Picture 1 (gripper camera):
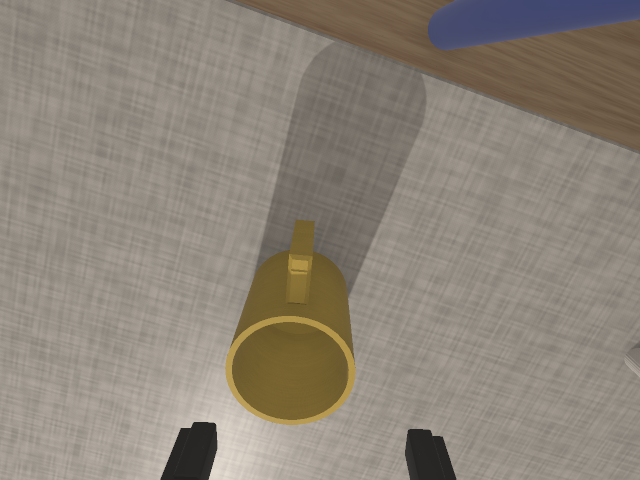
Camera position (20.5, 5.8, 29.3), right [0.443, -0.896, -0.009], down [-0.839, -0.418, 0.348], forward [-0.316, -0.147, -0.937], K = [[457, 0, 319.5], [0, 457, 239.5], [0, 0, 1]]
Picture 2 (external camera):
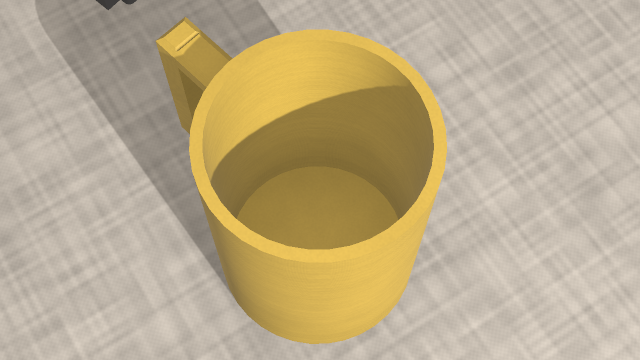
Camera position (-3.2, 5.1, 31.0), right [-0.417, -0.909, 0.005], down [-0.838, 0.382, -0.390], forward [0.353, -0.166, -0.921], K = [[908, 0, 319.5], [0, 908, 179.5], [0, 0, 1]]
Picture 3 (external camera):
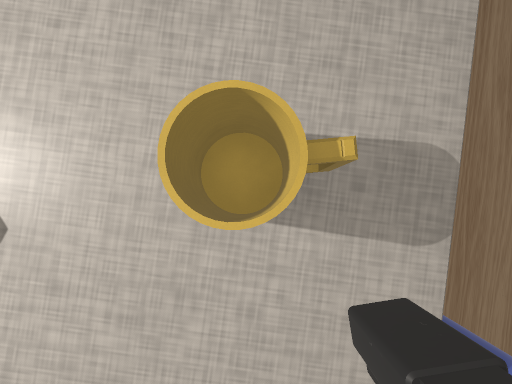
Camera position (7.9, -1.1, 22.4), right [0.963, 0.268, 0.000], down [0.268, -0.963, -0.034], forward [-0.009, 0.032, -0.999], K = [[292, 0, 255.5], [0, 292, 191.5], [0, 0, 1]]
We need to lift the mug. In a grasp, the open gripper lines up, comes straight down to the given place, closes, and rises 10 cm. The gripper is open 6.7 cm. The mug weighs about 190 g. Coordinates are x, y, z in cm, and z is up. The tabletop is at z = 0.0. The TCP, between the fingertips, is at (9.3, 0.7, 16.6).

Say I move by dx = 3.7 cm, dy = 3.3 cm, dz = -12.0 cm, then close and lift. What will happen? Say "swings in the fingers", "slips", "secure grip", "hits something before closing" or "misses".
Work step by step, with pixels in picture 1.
Open fingertips: (233, 208) and (351, 212)
Their height above the table: 4.6 cm
Way in: clear.
Between the pads: nothing. They close 0.9 cm to the side of it.
Answer: misses

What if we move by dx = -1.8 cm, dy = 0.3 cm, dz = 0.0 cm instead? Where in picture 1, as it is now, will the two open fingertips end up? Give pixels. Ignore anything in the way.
(192, 466) and (375, 472)
